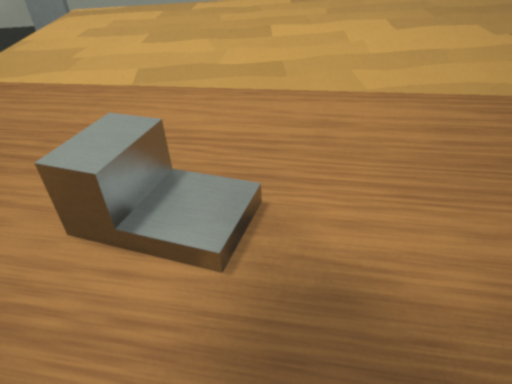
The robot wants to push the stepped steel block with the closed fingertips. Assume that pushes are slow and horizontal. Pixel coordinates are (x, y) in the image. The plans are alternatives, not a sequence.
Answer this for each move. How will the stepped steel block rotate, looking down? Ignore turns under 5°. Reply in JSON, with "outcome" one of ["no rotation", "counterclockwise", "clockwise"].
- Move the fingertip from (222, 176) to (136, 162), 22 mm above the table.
{"outcome": "counterclockwise"}
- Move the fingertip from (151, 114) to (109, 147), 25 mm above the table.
{"outcome": "counterclockwise"}
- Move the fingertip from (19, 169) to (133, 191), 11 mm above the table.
{"outcome": "no rotation"}
